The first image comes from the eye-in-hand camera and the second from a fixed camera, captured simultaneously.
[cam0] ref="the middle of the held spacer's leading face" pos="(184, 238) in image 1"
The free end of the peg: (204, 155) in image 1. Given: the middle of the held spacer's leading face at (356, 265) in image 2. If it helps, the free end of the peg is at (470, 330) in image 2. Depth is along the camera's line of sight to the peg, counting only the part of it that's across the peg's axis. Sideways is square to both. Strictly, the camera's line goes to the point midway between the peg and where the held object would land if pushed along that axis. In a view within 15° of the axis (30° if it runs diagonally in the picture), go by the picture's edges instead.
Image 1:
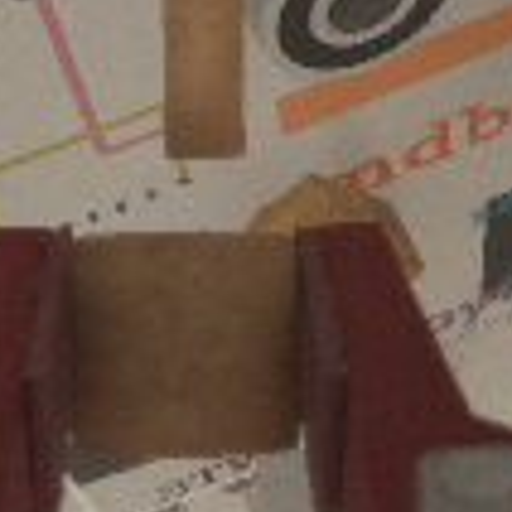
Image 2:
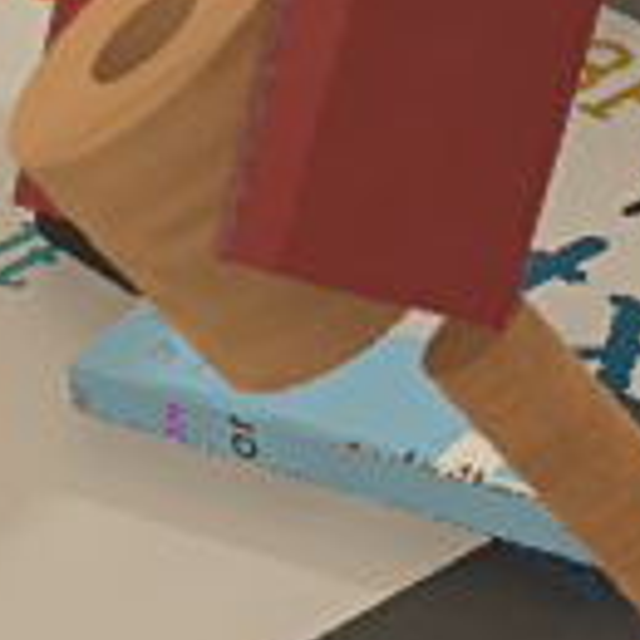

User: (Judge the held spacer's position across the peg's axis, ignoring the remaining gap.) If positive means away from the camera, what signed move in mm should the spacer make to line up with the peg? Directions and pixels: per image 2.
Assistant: -1.2 mm
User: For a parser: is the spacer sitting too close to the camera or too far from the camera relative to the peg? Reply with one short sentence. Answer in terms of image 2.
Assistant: It is too far from the camera.
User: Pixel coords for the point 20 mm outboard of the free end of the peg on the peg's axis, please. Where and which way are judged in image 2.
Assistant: (220, 50)
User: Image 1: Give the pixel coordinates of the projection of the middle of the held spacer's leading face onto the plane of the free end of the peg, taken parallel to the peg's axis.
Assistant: (183, 158)
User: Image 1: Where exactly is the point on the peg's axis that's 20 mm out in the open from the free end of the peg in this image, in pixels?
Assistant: (207, 411)
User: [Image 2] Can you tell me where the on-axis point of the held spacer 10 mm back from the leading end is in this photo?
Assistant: (230, 126)
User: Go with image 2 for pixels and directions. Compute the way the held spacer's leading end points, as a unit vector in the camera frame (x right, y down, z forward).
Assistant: [0.61, 0.61, 0.50]
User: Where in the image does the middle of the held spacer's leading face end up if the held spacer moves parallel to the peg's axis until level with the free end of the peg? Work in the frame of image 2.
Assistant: (433, 350)
